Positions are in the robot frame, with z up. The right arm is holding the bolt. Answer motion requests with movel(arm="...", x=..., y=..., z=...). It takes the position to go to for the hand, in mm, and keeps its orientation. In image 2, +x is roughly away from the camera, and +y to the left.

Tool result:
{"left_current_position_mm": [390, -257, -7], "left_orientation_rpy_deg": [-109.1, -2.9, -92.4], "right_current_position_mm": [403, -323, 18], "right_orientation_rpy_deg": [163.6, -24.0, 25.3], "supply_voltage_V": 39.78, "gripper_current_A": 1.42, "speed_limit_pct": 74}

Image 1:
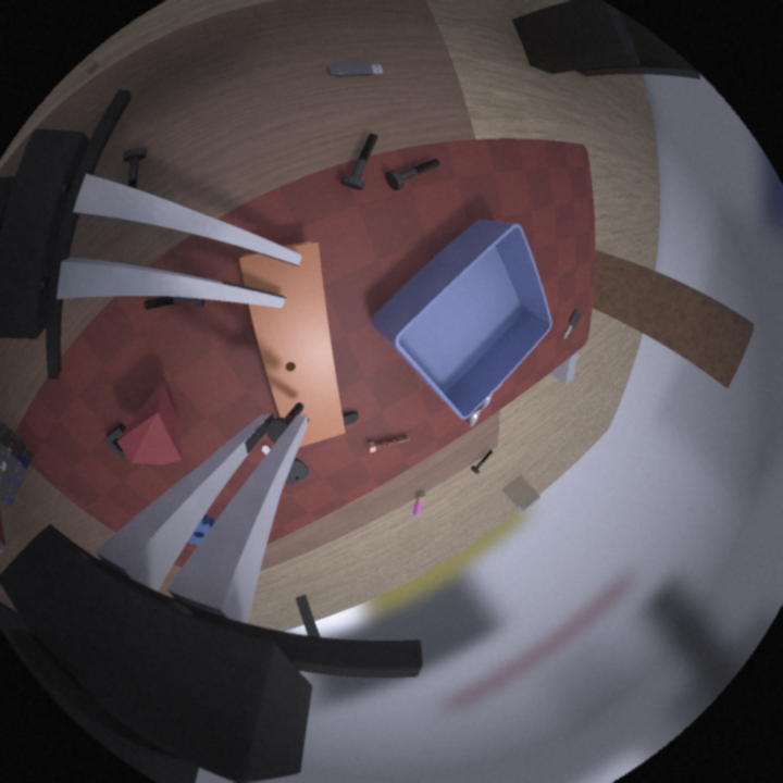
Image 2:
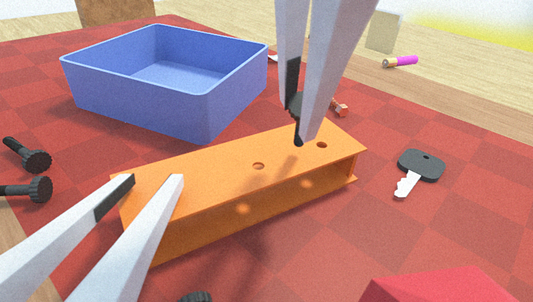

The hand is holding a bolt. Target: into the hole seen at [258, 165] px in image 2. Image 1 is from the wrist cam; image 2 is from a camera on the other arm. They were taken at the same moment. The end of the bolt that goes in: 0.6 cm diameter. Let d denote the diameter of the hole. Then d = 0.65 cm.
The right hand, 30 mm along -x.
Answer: movel(arm="right", x=373, y=-323, z=18)

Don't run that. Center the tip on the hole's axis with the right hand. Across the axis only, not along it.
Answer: movel(arm="right", x=392, y=-301, z=18)
